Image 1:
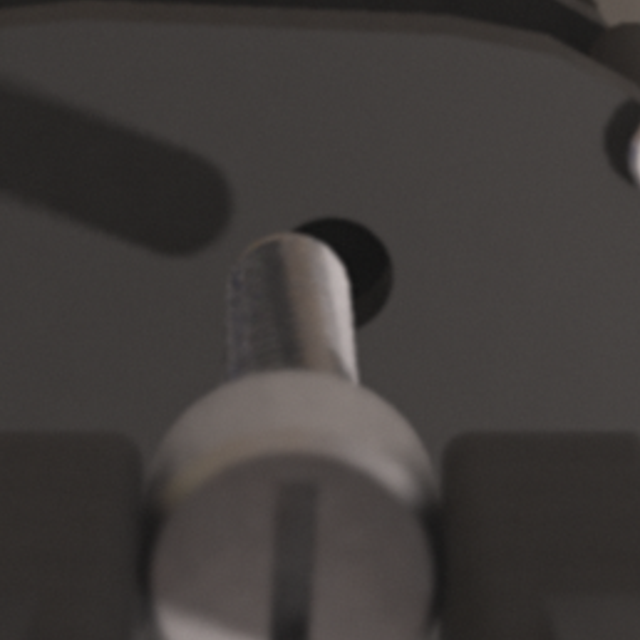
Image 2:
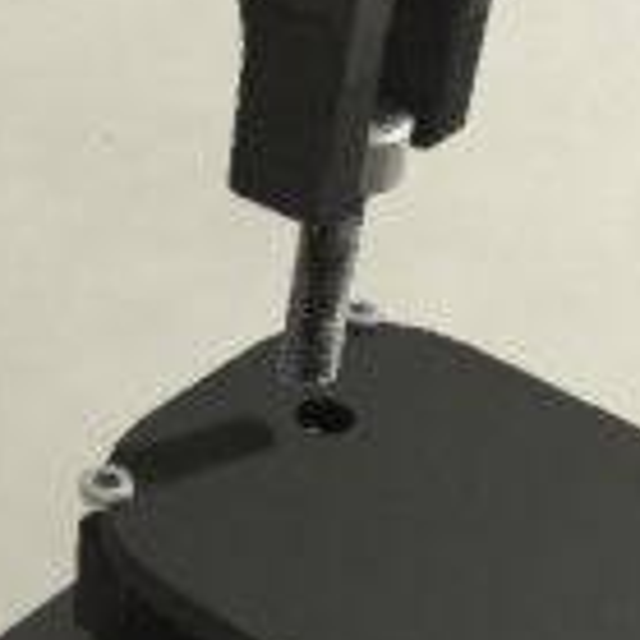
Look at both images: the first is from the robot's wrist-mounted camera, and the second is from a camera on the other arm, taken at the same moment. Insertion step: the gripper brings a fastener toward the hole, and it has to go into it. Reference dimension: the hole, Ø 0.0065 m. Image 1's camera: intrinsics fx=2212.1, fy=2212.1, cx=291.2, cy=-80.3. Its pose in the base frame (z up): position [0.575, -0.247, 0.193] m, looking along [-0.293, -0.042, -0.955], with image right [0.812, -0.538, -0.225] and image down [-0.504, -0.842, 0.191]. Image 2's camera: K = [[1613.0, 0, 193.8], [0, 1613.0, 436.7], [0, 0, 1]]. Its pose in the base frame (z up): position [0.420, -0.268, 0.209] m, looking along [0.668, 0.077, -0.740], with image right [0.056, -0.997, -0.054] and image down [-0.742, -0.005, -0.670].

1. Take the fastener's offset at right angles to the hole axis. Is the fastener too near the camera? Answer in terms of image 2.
Yes
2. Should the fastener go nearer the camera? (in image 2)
No
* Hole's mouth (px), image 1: (331, 276)
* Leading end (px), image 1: (287, 287)
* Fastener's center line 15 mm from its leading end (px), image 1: (289, 416)
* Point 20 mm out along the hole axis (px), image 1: (339, 444)
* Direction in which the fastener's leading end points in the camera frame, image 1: [-0.01, -0.21, 0.98]
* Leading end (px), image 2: (306, 372)
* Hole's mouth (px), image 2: (324, 416)
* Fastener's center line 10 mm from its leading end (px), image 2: (320, 288)
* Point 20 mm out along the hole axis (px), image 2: (353, 250)
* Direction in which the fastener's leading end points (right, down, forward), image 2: [-0.09, 0.79, 0.60]
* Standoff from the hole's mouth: 5.9 mm
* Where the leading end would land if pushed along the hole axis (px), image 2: (299, 419)
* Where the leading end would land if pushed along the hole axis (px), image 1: (287, 245)
